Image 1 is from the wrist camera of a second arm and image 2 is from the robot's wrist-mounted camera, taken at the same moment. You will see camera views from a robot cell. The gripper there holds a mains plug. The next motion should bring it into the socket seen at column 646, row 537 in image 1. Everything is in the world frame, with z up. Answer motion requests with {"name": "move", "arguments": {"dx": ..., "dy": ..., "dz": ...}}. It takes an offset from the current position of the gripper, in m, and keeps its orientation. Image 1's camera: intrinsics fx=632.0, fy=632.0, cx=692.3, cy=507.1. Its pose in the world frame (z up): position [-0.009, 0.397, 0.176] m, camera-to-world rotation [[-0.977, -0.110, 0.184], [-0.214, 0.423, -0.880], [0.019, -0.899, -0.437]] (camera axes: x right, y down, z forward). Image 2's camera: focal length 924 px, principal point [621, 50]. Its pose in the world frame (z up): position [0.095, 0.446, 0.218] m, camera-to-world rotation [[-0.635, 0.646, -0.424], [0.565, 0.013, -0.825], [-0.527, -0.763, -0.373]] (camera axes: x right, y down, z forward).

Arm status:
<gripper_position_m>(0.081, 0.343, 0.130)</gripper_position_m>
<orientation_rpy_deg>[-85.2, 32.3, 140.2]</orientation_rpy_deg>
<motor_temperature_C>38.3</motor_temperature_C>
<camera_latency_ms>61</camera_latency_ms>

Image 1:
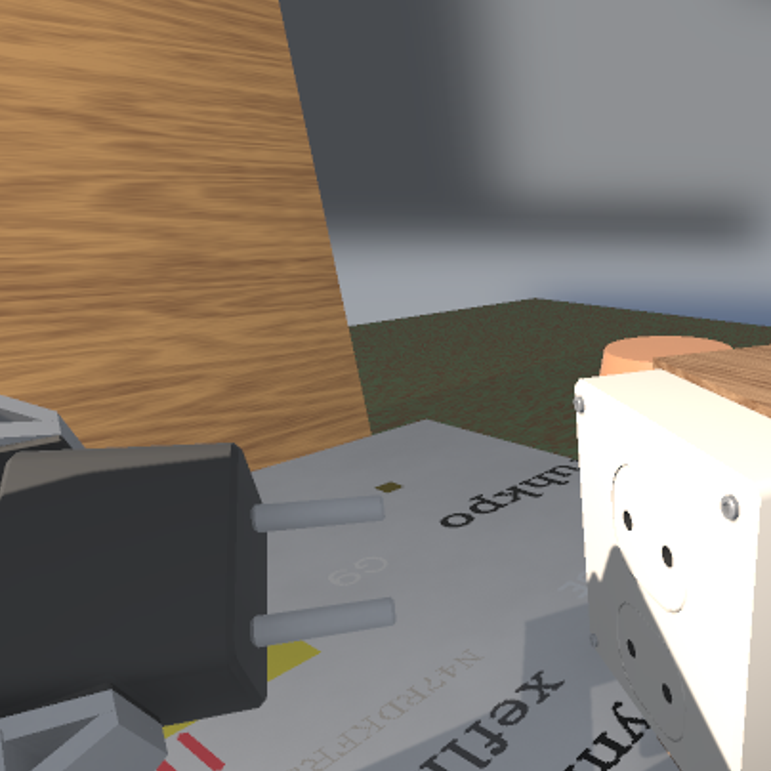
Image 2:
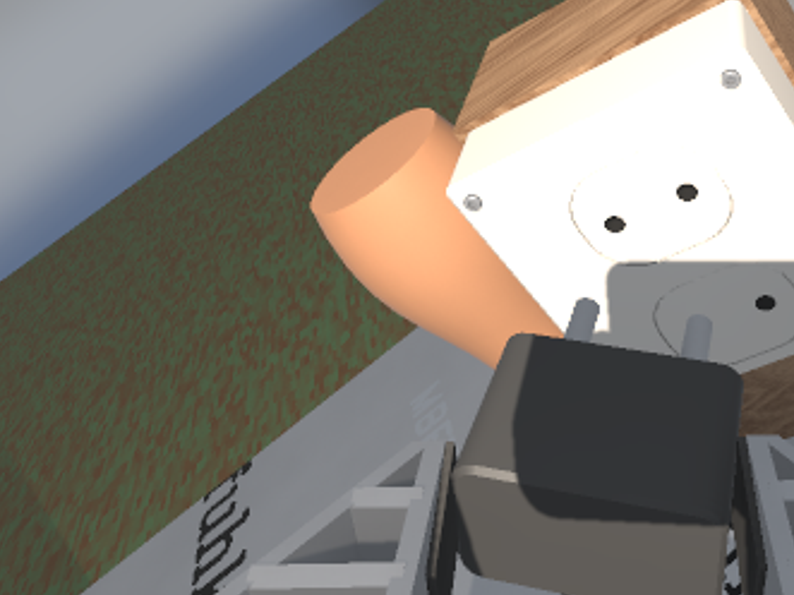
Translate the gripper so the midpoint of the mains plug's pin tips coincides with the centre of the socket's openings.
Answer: {"name": "move", "arguments": {"dx": -0.030, "dy": -0.043, "dz": -0.015}}
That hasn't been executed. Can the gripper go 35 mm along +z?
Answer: {"name": "move", "arguments": {"dx": 0.000, "dy": 0.000, "dz": 0.035}}
